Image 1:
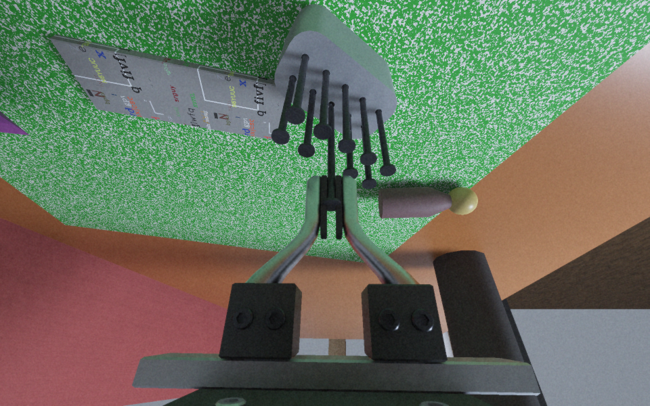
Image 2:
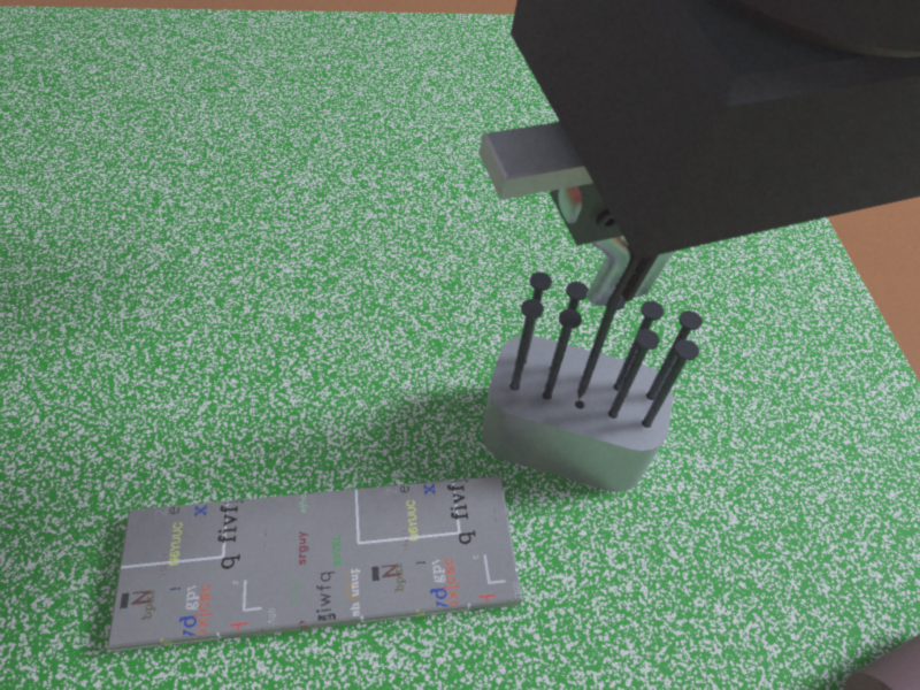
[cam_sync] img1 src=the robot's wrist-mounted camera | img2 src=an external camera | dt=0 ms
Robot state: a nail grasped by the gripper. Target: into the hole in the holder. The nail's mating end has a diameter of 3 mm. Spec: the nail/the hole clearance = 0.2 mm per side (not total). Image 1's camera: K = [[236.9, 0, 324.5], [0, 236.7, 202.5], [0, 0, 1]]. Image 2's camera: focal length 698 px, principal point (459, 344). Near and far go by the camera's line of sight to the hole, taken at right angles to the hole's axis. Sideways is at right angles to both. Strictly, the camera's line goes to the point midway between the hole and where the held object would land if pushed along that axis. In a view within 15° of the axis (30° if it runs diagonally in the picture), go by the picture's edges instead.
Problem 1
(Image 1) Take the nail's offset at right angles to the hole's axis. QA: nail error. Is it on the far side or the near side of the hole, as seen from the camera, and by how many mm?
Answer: Near side, 1.3 mm
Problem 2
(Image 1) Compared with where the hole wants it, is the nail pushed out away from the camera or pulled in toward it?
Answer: Pulled in
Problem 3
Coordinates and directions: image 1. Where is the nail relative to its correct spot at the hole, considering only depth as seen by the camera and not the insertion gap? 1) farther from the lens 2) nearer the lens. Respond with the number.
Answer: 2
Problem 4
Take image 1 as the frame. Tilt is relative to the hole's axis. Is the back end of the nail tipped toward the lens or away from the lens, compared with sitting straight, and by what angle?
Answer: Toward the lens, 2°
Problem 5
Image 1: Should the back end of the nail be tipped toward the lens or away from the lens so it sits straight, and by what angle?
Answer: Away from the lens, 2°
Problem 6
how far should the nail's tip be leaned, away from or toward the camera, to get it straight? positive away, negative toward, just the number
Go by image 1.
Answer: -2°
